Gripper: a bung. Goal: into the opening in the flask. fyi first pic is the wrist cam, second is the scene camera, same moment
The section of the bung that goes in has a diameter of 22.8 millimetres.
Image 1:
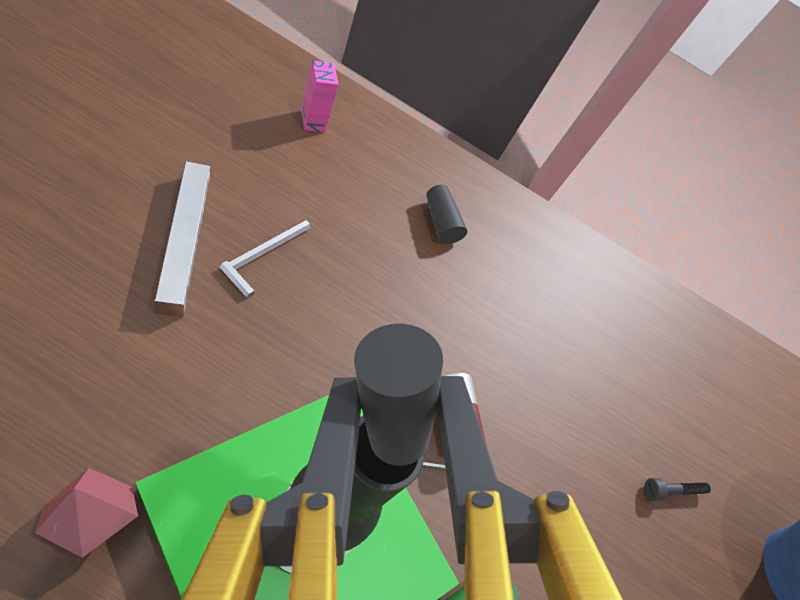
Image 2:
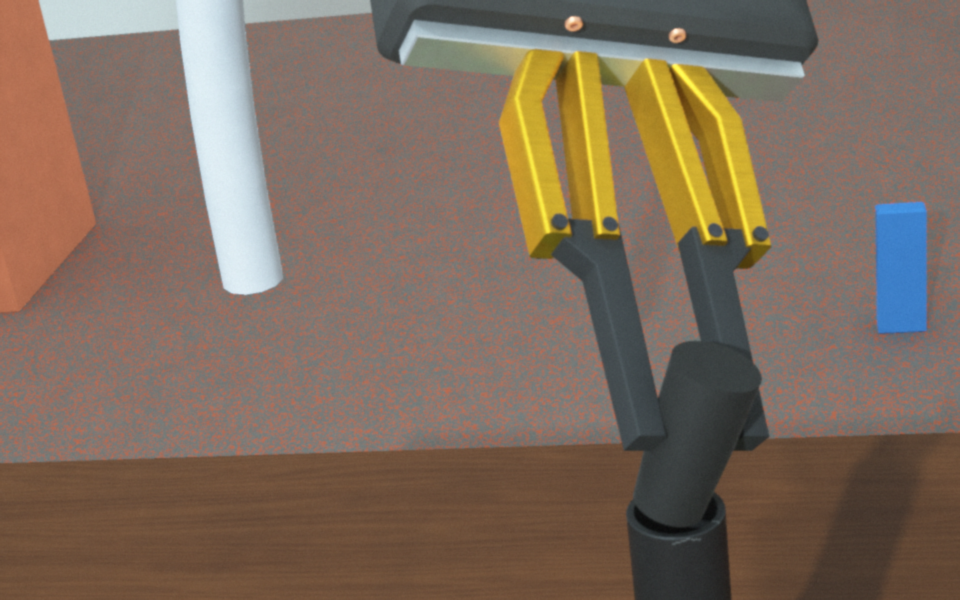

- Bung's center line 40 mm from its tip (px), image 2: [710, 382]
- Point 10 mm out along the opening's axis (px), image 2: [672, 478]
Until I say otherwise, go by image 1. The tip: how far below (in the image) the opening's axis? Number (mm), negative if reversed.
-2.8
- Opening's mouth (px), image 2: [675, 509]
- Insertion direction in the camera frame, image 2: [0.12, 0.89, 0.44]
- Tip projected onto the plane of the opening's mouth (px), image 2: [668, 517]
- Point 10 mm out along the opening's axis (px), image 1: [395, 439]
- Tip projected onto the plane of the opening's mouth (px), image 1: [395, 441]
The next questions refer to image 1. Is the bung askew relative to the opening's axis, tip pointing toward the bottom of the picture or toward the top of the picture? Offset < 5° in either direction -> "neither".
Down
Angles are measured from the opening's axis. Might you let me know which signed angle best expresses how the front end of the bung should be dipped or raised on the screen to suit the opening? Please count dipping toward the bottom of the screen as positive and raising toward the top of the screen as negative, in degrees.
-9°
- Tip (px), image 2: [667, 504]
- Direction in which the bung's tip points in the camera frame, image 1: [0.01, 0.65, 0.76]
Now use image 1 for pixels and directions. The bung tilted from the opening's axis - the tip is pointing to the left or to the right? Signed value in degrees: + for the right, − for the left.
18
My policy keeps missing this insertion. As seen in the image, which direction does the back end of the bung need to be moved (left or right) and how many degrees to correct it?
Right, 18 degrees
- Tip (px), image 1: [399, 437]
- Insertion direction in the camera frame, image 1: [-0.31, 0.51, 0.81]
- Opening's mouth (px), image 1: [386, 449]
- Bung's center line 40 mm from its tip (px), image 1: [398, 368]
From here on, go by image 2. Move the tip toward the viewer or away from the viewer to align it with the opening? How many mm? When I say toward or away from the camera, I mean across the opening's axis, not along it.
Away, 3.8 mm
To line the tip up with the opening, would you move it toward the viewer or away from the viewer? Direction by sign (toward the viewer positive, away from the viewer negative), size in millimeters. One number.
-3.8
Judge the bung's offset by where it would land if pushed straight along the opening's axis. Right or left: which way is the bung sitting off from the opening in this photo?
left
